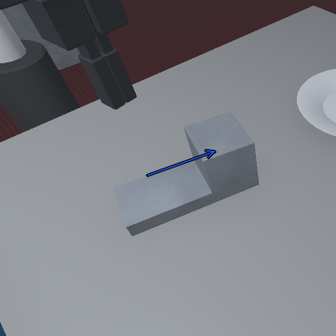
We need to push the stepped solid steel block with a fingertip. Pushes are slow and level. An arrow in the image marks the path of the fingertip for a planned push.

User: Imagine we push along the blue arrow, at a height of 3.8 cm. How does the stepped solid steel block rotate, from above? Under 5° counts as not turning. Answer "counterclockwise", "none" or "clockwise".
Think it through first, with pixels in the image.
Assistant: The push goes from [147, 175] to [214, 151].
In the image, it goes mostly right.
The center of mass is at [205, 168]. Projected to the push's height, it's at [201, 155].
The push's line passes through the center of mass.
Pushing right, through the center of mass, slides it with almost no turn.
Answer: none
